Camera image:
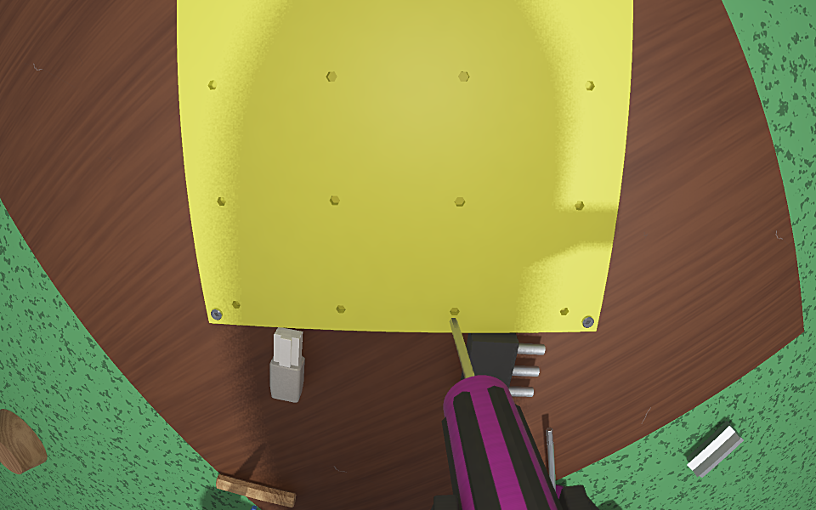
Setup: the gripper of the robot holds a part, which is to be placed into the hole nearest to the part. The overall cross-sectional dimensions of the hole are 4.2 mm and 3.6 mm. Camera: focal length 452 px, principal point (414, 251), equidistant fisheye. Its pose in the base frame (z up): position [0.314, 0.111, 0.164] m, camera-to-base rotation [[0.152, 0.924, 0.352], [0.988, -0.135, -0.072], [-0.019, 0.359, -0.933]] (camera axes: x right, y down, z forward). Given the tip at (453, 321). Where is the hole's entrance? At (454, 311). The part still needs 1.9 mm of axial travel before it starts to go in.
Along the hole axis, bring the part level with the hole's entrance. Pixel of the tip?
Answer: (453, 318)
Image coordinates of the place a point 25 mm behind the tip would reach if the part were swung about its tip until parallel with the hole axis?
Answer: (457, 355)
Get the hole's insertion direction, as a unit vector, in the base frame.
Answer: [0.00, 0.00, -1.00]
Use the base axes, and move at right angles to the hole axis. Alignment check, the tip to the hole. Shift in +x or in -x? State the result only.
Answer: -x
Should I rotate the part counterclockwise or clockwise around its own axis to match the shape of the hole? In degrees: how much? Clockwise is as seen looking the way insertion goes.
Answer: Hard to tell from this view: somewhere between 27 degrees clockwise and 6 degrees counterclockwise. A closer look or another angle would help.
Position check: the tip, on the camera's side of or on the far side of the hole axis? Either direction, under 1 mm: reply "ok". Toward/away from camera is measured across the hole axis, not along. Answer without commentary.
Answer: far side
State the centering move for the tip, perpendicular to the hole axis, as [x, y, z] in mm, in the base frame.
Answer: [-3.3, 1.0, 0.0]
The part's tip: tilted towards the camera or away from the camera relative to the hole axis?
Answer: away
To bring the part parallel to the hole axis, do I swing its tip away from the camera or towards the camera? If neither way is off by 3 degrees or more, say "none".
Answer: towards
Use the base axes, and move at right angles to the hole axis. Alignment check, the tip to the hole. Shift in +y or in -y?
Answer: +y
